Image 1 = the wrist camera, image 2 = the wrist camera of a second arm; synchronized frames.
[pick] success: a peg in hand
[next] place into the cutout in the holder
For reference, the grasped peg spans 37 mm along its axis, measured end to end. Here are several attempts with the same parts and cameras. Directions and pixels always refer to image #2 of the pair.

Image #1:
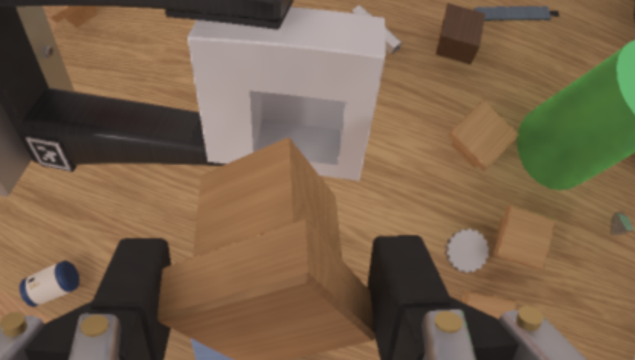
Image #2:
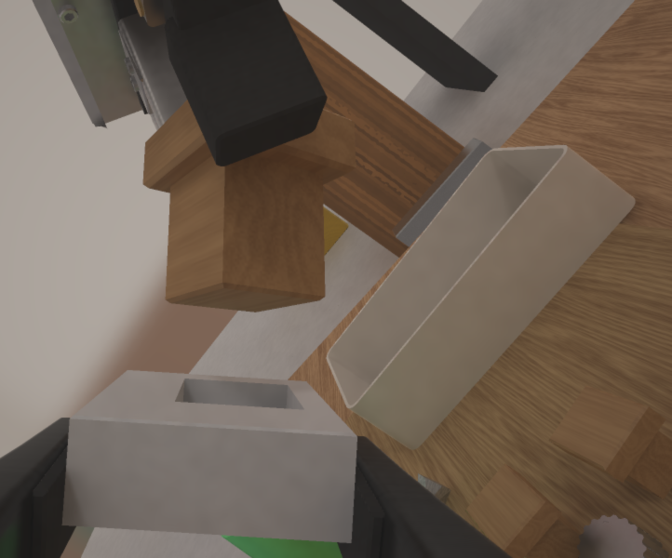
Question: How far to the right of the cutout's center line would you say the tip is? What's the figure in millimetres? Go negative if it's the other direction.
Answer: -0.3

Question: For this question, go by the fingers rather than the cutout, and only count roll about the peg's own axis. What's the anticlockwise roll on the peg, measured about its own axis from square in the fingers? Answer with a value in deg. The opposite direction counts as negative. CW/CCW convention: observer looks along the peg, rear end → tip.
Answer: 31

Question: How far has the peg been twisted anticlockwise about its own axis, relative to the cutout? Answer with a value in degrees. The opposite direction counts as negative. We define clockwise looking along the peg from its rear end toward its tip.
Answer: 31

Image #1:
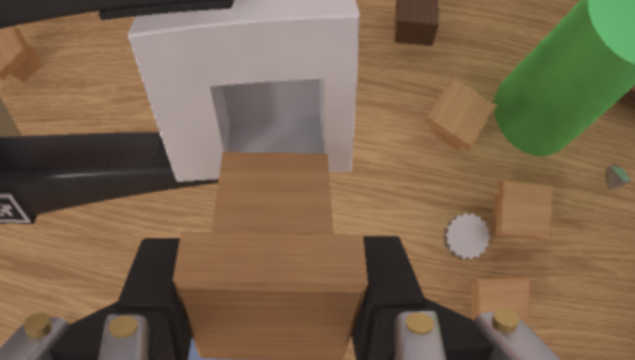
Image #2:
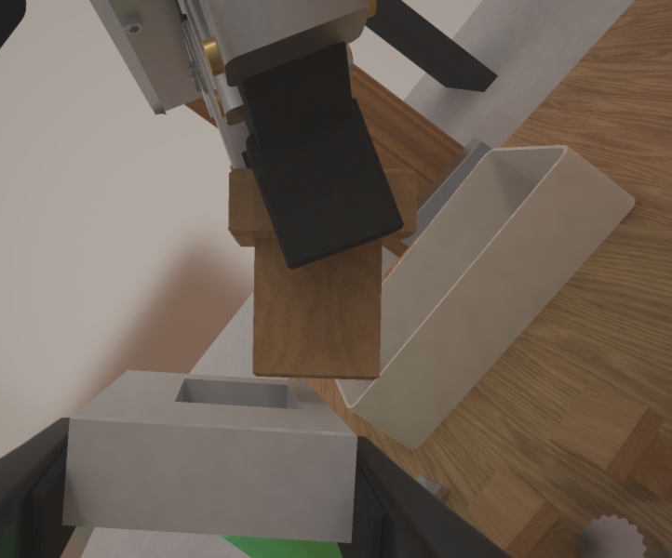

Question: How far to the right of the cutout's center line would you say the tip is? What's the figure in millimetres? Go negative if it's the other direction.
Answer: 13.9

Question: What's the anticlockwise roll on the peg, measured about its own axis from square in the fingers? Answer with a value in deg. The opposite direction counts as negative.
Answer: 0

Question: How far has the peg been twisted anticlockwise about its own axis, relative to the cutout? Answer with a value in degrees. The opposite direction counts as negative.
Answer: -4
